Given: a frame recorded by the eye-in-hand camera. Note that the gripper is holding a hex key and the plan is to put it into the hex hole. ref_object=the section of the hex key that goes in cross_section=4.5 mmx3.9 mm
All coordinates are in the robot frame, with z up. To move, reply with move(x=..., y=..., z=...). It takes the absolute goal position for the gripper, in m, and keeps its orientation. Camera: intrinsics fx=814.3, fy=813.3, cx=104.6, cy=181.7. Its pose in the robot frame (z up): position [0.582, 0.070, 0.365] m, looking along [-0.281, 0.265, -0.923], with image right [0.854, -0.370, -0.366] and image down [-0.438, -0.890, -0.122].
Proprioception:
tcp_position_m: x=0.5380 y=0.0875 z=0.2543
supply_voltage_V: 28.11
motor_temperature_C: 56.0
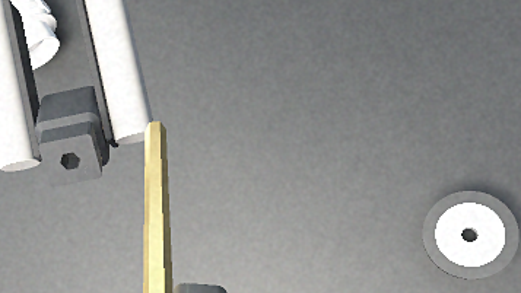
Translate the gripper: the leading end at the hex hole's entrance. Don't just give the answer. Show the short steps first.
Now at x=0.5380 y=0.0875 z=0.2543
Move by x=-0.0201 y=0.0022 z=0.0016
x: 0.5380 - 0.0201 = 0.5179
y: 0.0875 + 0.0022 = 0.0897
z: 0.2543 + 0.0016 = 0.2559
Answer: move(x=0.5179, y=0.0897, z=0.2559)
